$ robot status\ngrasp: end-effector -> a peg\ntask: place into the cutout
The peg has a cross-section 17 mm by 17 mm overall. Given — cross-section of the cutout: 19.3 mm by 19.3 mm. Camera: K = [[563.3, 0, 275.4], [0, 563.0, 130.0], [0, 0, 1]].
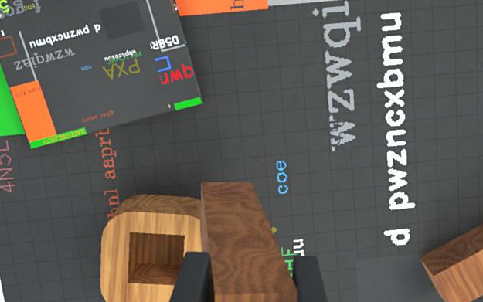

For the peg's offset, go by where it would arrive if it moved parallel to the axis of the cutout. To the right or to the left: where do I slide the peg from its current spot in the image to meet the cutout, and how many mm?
To the left, 19.4 mm

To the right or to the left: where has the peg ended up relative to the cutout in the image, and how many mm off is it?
To the right, 19.4 mm

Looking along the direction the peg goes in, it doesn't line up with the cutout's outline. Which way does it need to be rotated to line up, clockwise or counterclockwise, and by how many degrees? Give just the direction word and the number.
clockwise 2

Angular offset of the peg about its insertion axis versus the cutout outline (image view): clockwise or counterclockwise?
counterclockwise

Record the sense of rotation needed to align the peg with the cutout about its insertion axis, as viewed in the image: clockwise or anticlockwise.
clockwise

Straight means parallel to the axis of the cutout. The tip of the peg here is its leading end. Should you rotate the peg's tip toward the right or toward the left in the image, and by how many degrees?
Toward the right, 6°

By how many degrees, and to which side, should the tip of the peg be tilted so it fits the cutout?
6° to the right

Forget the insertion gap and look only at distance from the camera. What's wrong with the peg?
Too close to the camera.
